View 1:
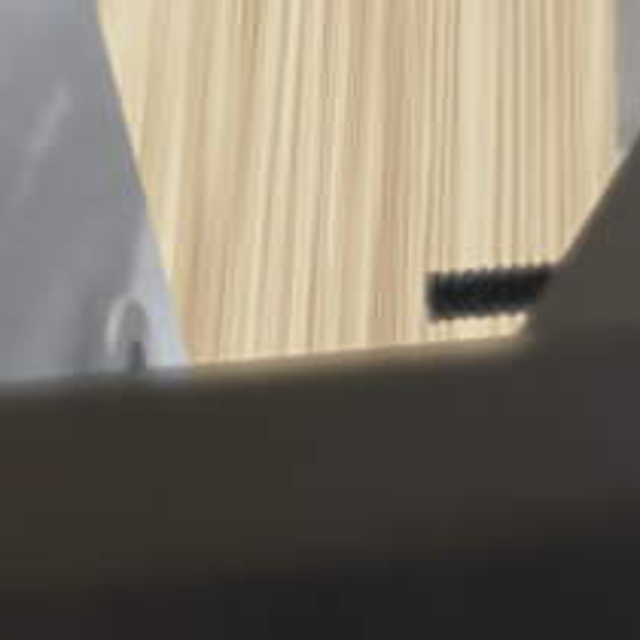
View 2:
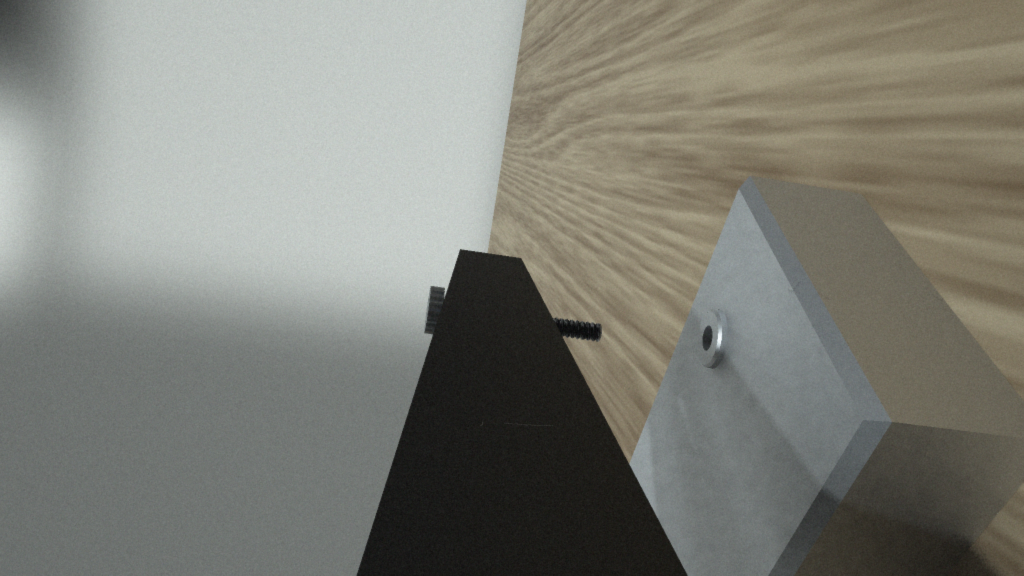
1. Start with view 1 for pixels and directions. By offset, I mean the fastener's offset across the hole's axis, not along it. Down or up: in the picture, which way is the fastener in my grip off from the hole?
up
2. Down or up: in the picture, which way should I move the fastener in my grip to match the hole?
down
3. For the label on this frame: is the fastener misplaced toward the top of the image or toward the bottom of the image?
Top
